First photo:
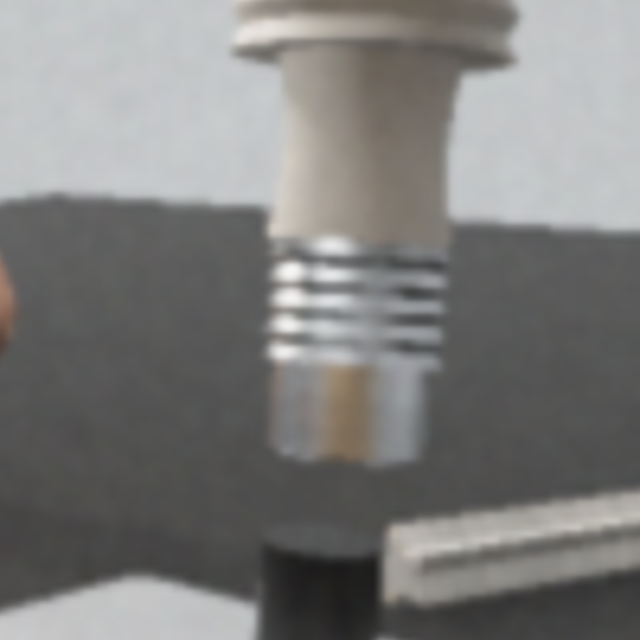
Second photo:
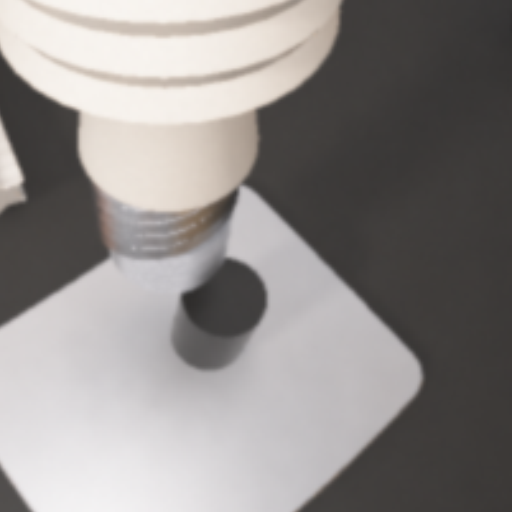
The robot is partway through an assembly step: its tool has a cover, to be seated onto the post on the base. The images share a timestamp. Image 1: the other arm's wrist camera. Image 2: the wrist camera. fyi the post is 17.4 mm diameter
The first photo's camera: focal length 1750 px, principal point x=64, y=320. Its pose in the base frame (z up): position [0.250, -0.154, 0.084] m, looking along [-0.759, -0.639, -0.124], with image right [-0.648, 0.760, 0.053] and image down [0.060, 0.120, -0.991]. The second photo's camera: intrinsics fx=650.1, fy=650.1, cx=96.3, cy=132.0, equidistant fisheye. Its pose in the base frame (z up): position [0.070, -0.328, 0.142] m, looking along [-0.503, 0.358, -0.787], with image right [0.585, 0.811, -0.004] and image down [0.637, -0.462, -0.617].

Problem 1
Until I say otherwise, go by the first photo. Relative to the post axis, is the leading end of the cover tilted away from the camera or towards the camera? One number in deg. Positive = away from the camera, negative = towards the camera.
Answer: -5

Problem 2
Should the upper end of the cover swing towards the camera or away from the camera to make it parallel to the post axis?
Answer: Towards

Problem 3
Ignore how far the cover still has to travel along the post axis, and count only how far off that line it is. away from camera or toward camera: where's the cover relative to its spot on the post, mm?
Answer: away from camera, 14 mm

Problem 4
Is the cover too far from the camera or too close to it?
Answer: Too far from the camera, by 14 mm.

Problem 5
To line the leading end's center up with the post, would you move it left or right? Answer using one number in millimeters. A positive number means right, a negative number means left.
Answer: -2
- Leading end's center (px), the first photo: x=345, y=453
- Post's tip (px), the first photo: x=323, y=539
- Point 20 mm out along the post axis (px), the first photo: x=333, y=398
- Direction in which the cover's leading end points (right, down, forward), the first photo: [-0.06, 1.00, 0.03]
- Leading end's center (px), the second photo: x=168, y=240
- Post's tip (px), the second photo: x=224, y=296
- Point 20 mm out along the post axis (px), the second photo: x=244, y=248
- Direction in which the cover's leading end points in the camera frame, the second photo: [0.09, 0.64, 0.77]
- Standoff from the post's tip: 10 mm
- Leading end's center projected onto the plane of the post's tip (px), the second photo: x=164, y=263
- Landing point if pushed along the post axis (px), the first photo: x=340, y=519

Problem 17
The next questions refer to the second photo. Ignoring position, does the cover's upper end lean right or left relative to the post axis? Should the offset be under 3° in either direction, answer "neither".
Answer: Left
